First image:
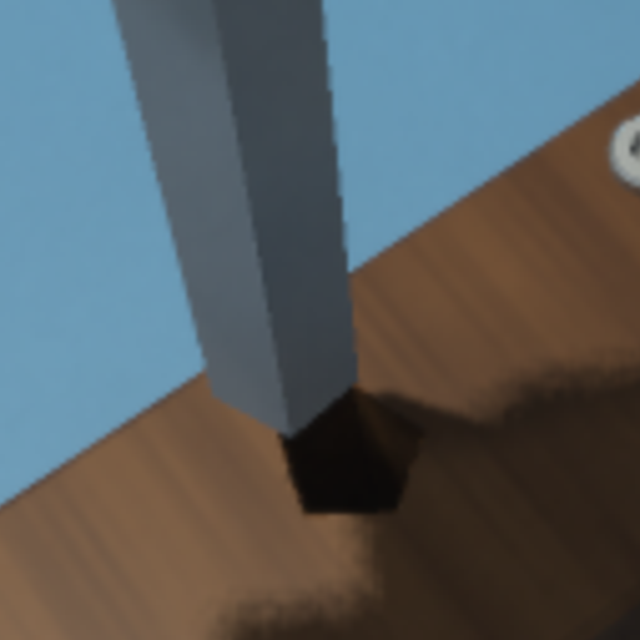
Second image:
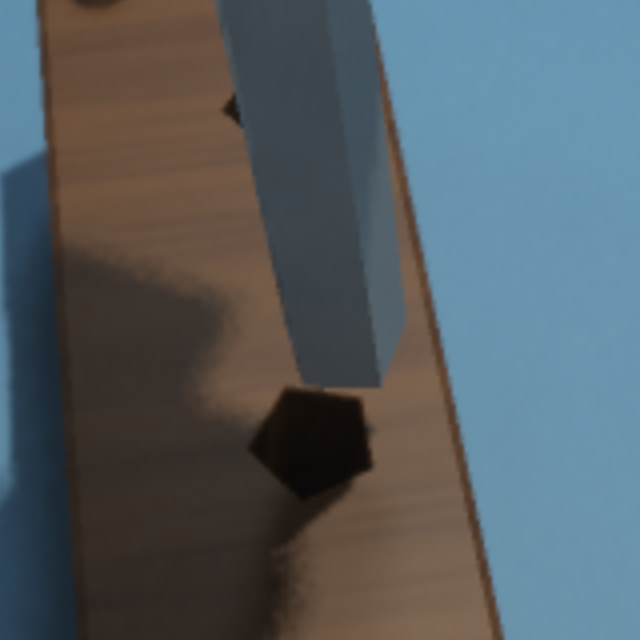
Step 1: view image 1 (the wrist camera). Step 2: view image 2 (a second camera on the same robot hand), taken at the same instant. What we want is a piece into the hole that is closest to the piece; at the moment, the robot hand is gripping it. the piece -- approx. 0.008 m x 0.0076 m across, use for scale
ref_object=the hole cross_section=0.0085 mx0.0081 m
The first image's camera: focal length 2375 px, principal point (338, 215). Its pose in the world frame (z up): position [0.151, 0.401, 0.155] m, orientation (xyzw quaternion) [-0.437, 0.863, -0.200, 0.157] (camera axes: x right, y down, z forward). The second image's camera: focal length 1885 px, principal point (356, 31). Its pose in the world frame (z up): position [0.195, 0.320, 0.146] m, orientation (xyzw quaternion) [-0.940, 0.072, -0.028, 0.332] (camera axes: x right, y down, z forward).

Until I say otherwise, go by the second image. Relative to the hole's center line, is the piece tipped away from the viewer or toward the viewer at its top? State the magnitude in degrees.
Toward, 1°

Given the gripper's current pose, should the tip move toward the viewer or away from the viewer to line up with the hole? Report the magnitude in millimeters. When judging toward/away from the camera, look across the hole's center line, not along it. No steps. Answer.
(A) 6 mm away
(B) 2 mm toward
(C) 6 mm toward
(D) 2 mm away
B

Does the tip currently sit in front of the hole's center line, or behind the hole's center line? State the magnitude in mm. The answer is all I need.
Behind, 2 mm

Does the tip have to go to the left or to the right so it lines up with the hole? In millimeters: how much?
Left, 2 mm

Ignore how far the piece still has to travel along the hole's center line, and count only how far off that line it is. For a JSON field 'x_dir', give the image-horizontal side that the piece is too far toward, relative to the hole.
right

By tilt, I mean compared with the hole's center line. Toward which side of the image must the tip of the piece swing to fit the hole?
Left

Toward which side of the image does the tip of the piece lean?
Right
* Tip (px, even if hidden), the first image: (284, 369)
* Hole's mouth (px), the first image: (351, 453)
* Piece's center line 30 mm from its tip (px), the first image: (240, 114)
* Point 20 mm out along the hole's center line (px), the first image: (315, 297)
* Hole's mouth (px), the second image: (313, 439)
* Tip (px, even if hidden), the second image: (345, 343)
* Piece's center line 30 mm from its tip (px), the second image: (298, 68)
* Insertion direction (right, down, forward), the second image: [0.00, 0.63, 0.78]
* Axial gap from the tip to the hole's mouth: 10 mm
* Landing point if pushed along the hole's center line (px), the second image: (345, 412)
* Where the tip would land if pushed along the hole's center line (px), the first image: (303, 439)

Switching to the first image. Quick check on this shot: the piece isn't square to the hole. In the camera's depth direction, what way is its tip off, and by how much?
Away from the camera, 4°

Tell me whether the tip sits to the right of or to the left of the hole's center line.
Left

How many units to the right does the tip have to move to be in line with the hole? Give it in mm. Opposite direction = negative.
2
